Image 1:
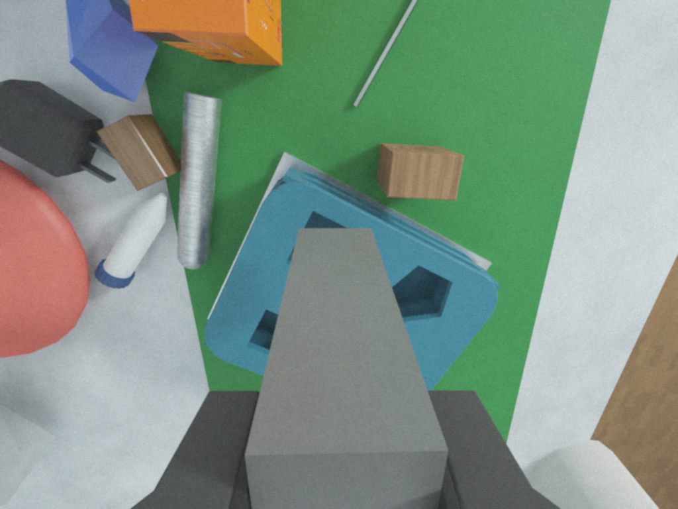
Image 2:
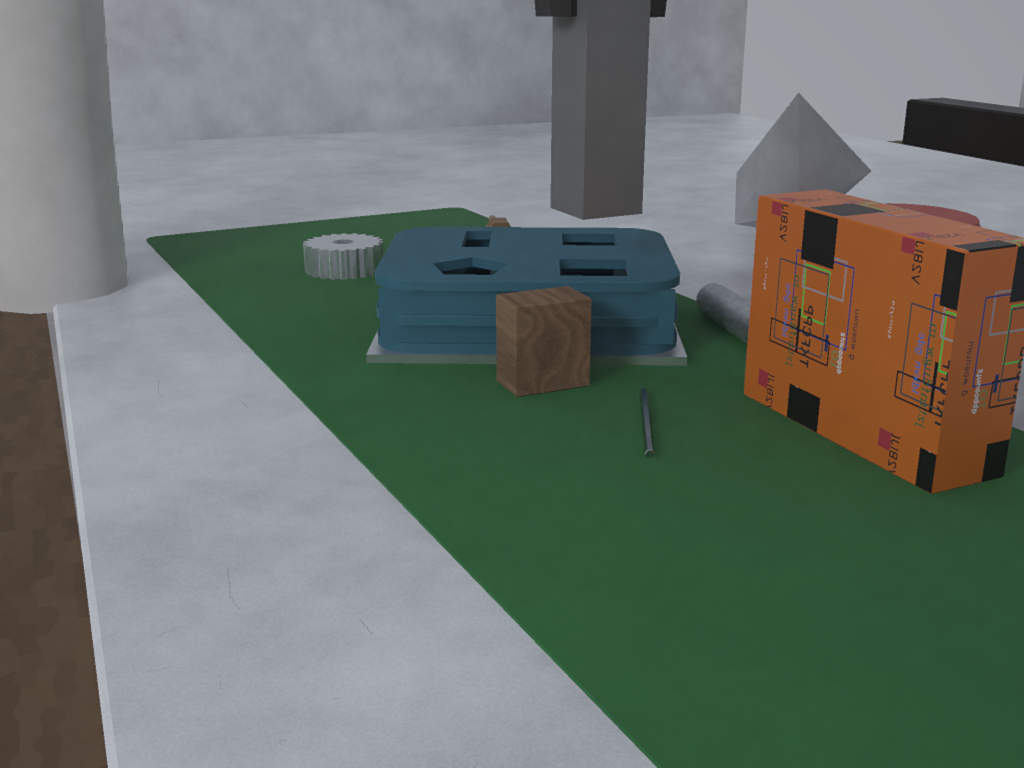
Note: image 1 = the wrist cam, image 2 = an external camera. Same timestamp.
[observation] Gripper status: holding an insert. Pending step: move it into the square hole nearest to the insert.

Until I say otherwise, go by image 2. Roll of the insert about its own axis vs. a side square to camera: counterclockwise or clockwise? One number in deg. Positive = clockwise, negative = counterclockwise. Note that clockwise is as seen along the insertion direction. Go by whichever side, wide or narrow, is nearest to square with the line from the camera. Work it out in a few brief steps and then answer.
Across its leading end, its midline runs from [566, 213] to [624, 208]
Square to the camera, that would run from [562, 210] to [629, 211]
So it's rolled about 30° counterclockwise
Answer: -30

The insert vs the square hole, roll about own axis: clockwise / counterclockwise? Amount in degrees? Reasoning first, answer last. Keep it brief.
Across its leading end, its midline runs from [566, 213] to [624, 208]
Matched to the square hole, that would run from [562, 210] to [629, 211]
So it's rolled about 28° counterclockwise
Answer: counterclockwise, 28°

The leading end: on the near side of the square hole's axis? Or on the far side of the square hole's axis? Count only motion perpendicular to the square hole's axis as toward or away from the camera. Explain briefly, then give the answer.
Image 2: leading end at [595, 210], square hole at [593, 267]
Image 1: leading end at [335, 261], square hole at [326, 251]
Let g be the gap along the axis, d the offset away from image 2's camera, and s the offset to the right in image 2
s ≈ 0.2 mm
In image 2 it looks 23.2 mm out along the axis: 0.97 g + 0.24 d = 23.2
In image 1 it looks 4.0 mm out along the axis: 0.38 g + 0.8 d - 0.46 s = 4.0
Solving: g = 25.7 mm, d = -7.1 mm
Answer: near side

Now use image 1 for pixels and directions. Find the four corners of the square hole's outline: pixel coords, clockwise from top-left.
[313, 210], [369, 238], [339, 288], [285, 263]

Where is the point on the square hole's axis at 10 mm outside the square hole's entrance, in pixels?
[326, 259]

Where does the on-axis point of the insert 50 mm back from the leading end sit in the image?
[338, 336]

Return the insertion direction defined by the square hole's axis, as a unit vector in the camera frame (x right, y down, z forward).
[-0.04, -0.39, 0.92]

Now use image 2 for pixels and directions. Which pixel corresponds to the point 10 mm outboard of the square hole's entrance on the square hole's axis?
[594, 244]

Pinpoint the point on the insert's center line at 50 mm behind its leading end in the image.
[598, 86]

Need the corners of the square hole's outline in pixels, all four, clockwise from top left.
[559, 259], [625, 259], [630, 276], [560, 275]

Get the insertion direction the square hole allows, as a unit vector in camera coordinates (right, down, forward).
[0.00, 0.94, 0.34]

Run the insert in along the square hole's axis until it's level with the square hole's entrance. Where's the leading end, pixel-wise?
[594, 271]

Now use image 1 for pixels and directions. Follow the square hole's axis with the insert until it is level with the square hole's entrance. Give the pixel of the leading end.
[334, 239]
